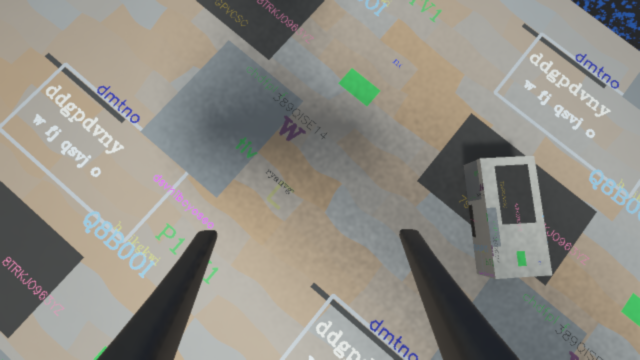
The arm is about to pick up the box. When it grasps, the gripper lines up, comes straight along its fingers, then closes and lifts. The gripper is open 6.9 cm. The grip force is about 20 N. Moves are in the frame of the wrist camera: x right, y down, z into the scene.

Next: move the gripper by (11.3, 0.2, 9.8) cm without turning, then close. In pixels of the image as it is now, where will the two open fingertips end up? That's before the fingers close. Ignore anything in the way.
(430, 214) and (531, 213)

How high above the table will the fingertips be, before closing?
0.6 cm

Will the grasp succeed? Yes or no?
Yes

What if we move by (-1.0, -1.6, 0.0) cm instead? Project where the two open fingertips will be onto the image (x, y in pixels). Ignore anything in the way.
(191, 192) and (373, 192)

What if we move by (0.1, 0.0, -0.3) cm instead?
(218, 235) and (405, 234)

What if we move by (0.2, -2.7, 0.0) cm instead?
(222, 162) and (404, 163)

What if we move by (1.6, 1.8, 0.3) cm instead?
(262, 278) and (439, 276)

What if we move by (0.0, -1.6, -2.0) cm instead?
(197, 194) and (414, 193)
